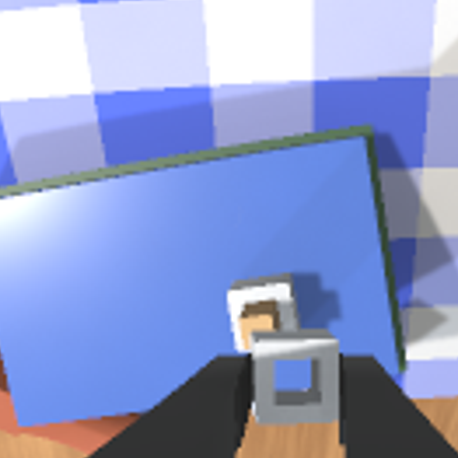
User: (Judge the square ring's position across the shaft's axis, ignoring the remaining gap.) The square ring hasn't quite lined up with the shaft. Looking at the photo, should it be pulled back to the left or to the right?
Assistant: It should be pulled back to the left.
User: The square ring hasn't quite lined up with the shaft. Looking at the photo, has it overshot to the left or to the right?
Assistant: It has overshot to the right.
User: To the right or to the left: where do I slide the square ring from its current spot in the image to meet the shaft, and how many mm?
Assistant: To the left, 7.8 mm
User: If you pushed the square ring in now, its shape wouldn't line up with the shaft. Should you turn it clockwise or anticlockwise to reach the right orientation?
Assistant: Turn it anticlockwise.
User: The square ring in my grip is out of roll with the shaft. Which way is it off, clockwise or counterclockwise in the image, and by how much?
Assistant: Clockwise, by 8°.
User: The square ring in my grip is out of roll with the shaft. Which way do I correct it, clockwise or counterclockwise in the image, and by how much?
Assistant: Counterclockwise, by 8°.
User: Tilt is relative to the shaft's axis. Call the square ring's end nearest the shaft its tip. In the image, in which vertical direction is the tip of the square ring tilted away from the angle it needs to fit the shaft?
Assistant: Down
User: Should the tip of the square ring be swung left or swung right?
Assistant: It should be swung right.
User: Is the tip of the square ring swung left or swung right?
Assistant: It's swung left.
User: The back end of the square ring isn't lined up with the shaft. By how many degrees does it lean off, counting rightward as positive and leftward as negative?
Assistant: +9°
